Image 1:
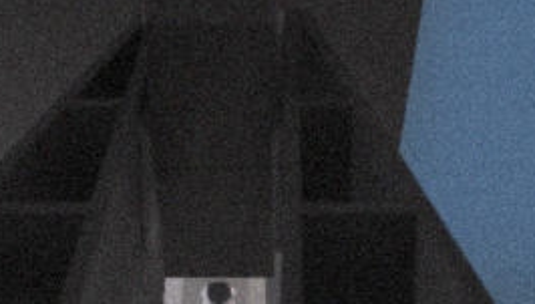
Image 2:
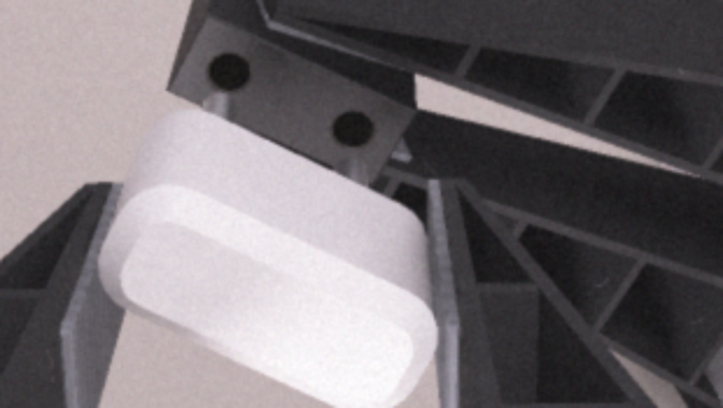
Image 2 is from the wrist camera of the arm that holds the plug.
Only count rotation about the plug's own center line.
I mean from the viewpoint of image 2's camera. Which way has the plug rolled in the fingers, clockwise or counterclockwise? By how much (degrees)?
28 degrees clockwise
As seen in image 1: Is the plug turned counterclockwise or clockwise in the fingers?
counterclockwise
